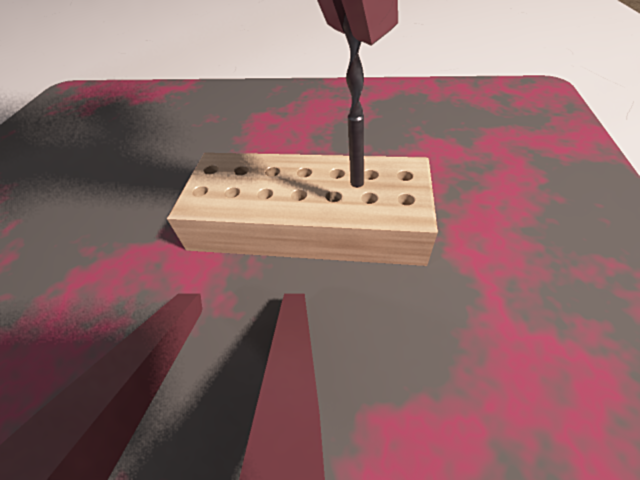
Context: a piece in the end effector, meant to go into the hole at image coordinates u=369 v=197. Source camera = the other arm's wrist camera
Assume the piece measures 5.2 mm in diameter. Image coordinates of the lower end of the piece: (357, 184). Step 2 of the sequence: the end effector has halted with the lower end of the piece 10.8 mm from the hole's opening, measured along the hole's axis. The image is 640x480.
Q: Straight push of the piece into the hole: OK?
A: Not yet. Swing the piece's top 2° right, pivoting on its bottom. Move the piece 5 mm right and 4 mm farther from the camera. Then slide it straight in.
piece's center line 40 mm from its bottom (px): (354, 75)
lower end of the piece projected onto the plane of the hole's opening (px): (356, 204)
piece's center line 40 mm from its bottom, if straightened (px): (360, 75)
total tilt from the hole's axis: 2°
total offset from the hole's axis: 7 mm
